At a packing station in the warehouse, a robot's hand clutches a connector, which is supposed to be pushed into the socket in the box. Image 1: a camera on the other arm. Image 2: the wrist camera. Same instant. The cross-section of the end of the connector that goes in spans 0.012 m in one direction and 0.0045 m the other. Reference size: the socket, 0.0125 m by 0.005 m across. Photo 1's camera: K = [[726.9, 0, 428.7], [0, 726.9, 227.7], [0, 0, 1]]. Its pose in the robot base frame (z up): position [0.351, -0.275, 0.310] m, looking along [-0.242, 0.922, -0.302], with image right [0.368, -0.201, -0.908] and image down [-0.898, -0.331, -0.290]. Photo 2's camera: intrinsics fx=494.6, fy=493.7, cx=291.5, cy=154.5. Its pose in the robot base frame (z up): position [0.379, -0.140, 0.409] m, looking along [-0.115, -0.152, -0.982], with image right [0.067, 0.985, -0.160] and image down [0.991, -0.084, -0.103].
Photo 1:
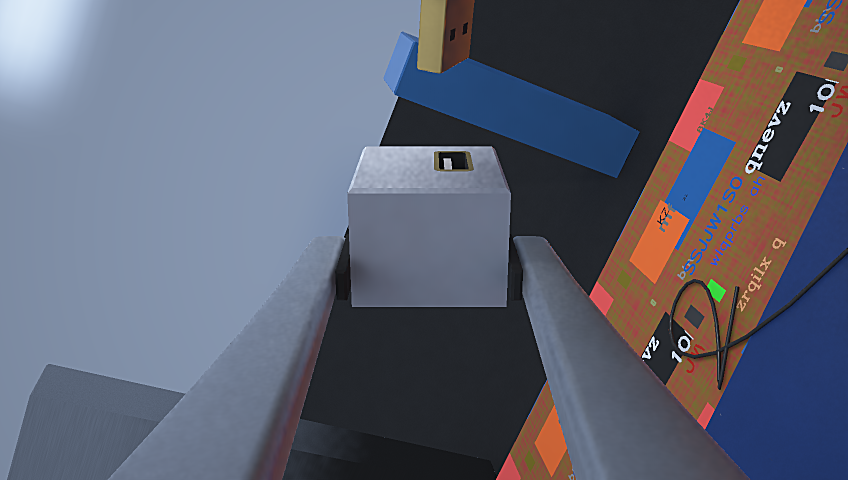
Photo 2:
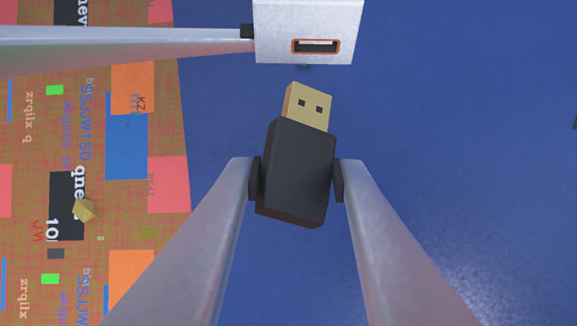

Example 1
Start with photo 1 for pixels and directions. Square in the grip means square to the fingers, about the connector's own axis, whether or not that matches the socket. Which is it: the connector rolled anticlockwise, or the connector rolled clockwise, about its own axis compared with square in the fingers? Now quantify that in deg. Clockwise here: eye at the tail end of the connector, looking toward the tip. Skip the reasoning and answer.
Clockwise, 26°

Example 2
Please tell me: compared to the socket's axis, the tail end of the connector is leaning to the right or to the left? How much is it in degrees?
Right, 4°

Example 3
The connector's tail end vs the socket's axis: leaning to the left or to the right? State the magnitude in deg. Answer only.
Right, 4°

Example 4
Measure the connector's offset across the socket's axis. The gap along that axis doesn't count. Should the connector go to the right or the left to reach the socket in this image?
The right

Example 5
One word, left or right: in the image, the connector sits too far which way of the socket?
left

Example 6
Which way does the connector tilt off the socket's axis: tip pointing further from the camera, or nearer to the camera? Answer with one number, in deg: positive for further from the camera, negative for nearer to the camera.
+9

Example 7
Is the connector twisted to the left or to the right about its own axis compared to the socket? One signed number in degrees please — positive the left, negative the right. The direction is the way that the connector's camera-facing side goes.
+25

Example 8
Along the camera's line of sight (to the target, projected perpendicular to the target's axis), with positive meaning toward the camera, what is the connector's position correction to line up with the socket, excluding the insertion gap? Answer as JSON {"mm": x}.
{"mm": -2.2}

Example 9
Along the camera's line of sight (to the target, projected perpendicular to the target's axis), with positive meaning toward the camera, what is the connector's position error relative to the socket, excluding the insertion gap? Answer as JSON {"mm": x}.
{"mm": 2.2}
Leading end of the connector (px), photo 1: (443, 63)
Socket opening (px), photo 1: (452, 160)
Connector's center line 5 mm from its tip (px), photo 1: (446, 33)
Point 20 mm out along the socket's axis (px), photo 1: (454, 45)
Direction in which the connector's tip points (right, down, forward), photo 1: [-0.07, 0.88, 0.48]
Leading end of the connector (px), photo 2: (309, 91)
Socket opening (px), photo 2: (315, 46)
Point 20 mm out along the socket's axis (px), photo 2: (317, 103)
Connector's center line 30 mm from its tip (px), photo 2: (292, 194)
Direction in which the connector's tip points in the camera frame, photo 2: [0.15, -0.90, 0.41]
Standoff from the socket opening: 17.3 mm
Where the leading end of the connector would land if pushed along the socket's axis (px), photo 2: (308, 42)
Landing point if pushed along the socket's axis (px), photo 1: (443, 163)

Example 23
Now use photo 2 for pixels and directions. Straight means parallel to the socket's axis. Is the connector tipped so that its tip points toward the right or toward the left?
Its tip points toward the right.

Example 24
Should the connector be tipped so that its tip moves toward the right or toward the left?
Its tip should move toward the left.

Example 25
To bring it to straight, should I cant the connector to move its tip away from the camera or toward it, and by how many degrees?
Tip away from the camera, 3°
